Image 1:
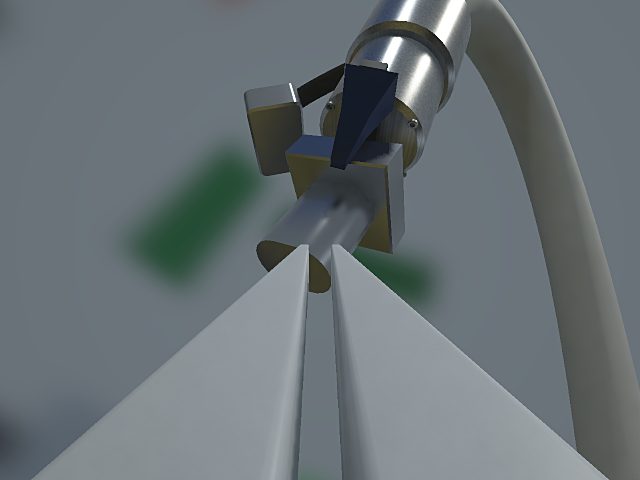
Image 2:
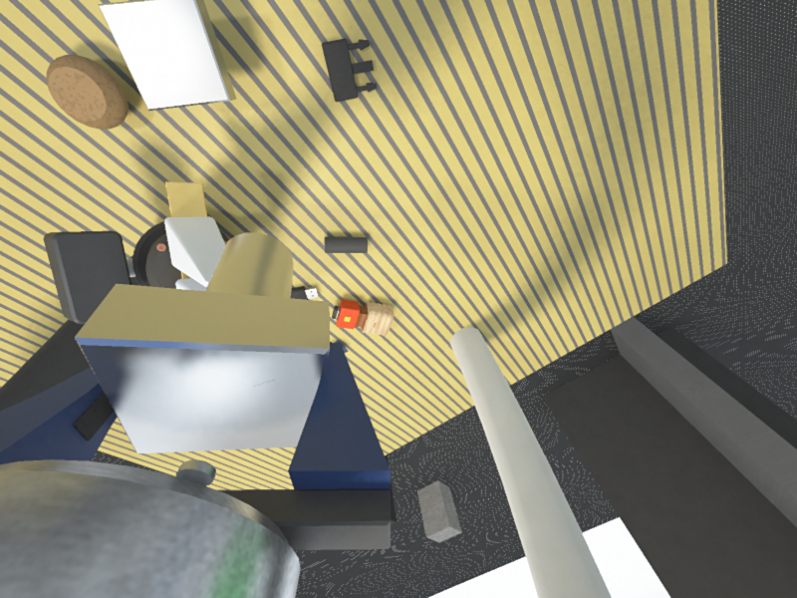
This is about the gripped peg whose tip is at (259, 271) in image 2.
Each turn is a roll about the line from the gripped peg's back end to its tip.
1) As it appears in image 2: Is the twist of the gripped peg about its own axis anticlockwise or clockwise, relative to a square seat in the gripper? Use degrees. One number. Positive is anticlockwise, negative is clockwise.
-14
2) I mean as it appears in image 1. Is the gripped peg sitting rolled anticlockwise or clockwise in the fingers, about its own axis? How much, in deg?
14° anticlockwise
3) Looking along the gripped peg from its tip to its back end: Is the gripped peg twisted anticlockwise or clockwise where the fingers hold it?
Anticlockwise
